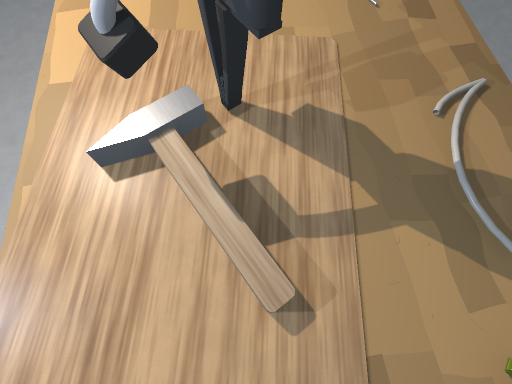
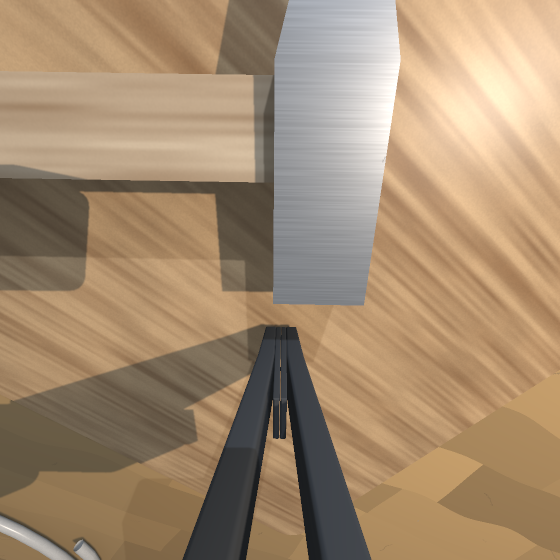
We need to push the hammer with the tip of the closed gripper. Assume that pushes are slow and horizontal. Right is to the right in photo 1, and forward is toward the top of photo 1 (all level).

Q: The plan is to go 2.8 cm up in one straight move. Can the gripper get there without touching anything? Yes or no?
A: Yes
